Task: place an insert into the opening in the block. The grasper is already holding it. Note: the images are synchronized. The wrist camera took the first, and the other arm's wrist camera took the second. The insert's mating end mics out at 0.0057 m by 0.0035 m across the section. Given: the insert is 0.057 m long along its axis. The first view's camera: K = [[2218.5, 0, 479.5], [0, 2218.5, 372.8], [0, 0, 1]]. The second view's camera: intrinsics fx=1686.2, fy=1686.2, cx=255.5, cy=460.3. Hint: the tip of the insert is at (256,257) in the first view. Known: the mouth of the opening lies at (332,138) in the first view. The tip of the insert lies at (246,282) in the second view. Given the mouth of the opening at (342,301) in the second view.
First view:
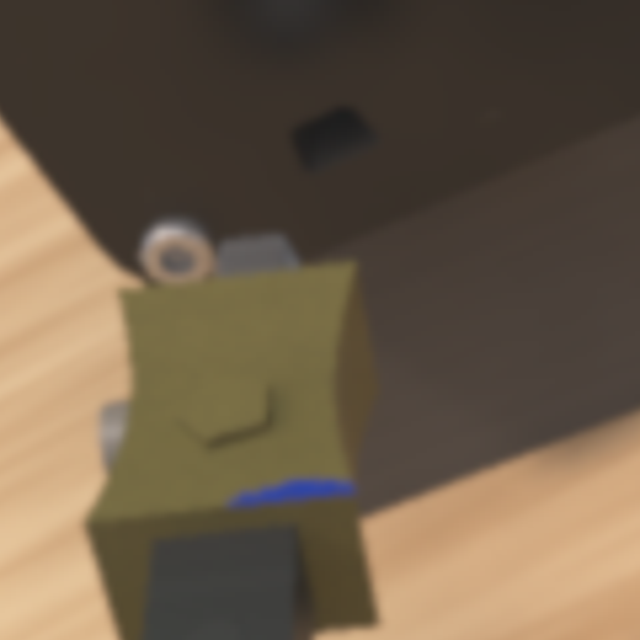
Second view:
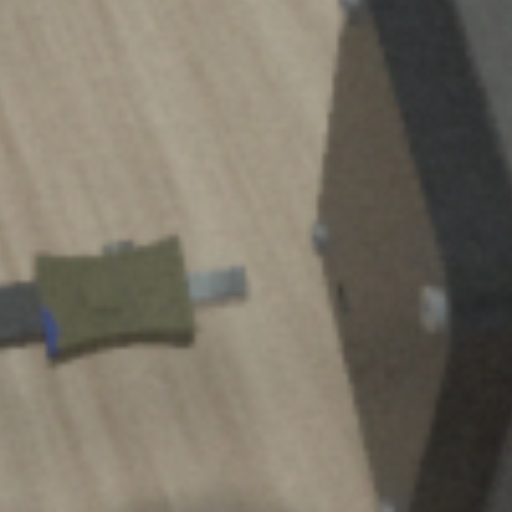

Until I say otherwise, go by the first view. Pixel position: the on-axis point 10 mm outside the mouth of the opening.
(324,218)
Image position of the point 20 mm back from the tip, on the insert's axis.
(243,448)
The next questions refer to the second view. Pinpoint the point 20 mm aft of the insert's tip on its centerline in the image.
(115,301)
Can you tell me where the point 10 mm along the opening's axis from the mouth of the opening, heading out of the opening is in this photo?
(278,307)
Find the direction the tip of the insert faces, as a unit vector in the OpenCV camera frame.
[0.98, -0.16, 0.15]
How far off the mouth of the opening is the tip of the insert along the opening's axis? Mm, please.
14 mm
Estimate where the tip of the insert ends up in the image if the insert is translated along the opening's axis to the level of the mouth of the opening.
(339,273)
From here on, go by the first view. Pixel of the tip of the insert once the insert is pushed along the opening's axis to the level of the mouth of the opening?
(272,140)
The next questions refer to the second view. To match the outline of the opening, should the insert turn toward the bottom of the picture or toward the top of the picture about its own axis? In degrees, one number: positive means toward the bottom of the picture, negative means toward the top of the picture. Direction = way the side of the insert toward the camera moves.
-21
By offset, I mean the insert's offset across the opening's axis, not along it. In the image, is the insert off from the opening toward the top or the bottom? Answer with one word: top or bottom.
top
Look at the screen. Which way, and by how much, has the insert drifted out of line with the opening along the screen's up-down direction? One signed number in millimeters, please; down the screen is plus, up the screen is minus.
-4 mm
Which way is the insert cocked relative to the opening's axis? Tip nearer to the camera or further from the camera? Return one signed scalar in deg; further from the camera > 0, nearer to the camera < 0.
1
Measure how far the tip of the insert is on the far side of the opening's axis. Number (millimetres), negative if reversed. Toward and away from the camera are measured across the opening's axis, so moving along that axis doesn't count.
1
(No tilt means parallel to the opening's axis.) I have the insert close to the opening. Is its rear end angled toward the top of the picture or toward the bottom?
Bottom
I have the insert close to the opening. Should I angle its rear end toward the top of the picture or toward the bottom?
Top
